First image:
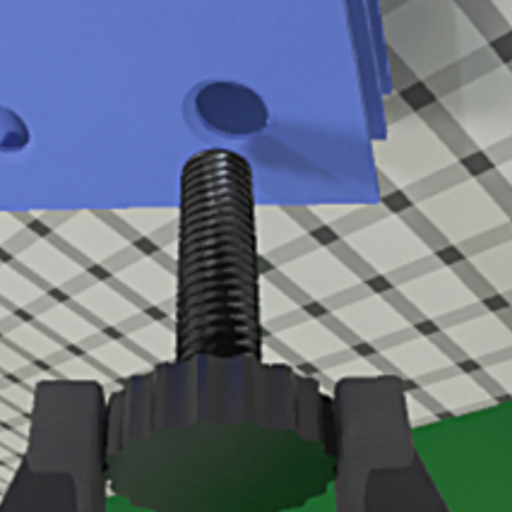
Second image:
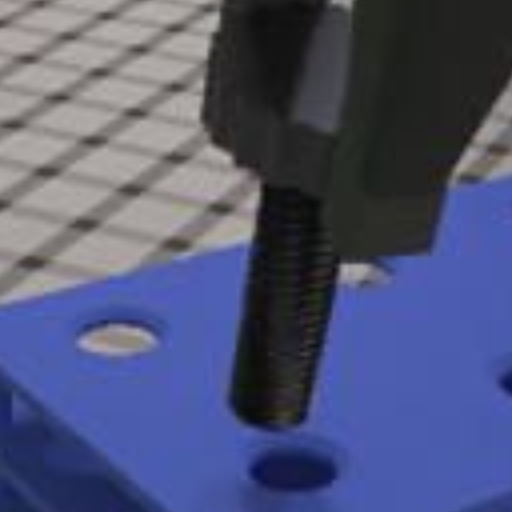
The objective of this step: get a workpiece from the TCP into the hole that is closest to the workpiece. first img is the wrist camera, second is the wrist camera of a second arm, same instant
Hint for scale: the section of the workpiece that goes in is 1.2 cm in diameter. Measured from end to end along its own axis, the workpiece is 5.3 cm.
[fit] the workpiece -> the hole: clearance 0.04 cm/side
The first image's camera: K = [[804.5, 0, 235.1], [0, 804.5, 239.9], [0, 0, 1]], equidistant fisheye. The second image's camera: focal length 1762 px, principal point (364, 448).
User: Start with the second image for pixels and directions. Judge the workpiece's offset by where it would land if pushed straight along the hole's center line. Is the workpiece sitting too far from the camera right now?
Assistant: No
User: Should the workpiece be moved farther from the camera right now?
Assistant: Yes
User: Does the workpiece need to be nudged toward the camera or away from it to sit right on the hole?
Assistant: Away from it
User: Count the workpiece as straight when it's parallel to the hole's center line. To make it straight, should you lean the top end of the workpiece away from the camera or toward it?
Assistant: away
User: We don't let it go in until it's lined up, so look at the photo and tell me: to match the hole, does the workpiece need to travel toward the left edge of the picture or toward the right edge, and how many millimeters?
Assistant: Toward the right edge, 3.6 mm
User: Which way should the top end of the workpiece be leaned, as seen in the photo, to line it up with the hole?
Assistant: Left
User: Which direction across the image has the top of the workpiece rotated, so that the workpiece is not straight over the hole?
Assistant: Right
